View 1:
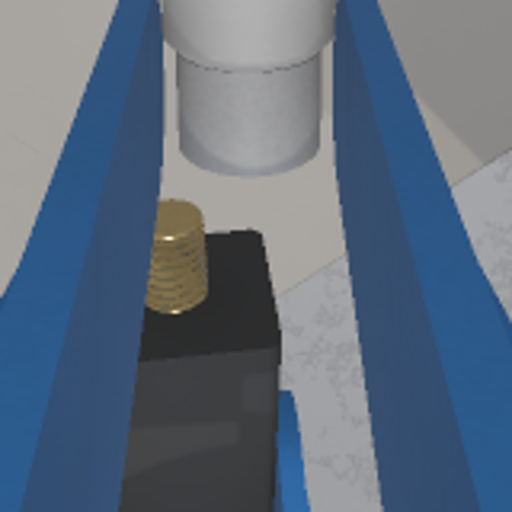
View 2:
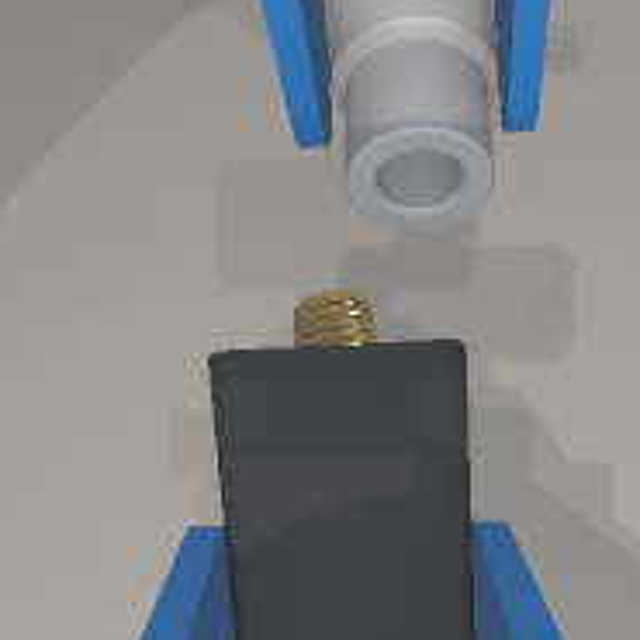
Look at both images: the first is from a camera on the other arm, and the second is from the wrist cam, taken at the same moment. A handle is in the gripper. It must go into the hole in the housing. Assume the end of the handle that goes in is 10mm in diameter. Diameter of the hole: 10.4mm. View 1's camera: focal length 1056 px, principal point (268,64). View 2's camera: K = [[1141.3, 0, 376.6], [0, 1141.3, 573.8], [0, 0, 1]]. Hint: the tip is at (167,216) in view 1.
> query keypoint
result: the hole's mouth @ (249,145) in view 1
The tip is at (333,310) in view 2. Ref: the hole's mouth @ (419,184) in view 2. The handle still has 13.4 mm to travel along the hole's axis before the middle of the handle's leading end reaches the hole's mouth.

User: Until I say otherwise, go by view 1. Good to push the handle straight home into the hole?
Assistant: Not yet. Swing the handle's rear end 2 degrees left and 3 degrees toward the camera, pivoting on its tip. Shift the handle 11.1 mm right and 6.0 mm toward the camera. Then push it straight in.

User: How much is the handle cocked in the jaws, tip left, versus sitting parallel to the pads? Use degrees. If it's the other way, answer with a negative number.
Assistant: 2
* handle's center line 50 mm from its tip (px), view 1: (191,484)
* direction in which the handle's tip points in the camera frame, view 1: [-0.04, -0.90, -0.42]
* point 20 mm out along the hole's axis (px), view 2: (427,324)
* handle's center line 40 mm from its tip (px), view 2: (353,626)
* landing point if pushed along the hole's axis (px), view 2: (331,220)
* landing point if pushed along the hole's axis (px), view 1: (163,128)

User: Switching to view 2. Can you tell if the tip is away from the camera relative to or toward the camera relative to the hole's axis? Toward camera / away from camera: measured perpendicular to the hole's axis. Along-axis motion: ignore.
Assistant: away

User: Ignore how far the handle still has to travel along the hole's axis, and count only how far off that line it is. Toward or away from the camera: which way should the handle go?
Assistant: Toward the camera

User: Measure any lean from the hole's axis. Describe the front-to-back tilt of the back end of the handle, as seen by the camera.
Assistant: Leaning away from the camera
